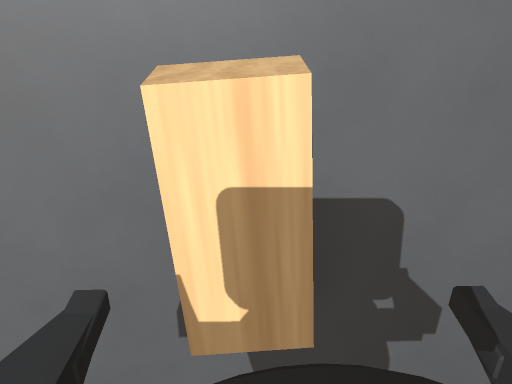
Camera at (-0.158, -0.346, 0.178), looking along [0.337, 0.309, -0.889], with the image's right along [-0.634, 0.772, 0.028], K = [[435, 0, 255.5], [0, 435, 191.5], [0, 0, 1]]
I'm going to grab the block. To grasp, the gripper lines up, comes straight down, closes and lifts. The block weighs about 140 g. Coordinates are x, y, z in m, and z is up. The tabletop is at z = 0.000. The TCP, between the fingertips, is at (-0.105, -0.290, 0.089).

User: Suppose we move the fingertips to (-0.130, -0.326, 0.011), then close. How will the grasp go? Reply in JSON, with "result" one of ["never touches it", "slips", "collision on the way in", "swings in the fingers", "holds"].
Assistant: {"result": "holds"}

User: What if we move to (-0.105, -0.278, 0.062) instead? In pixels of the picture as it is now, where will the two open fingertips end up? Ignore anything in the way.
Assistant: (165, 258) and (436, 256)

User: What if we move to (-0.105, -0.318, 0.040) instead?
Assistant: (78, 161) and (338, 161)

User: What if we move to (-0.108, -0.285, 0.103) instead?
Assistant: (120, 342) and (499, 337)

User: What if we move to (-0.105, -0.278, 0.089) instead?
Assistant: (149, 321) and (478, 317)

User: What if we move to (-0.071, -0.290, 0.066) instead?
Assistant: (75, 314) and (342, 311)
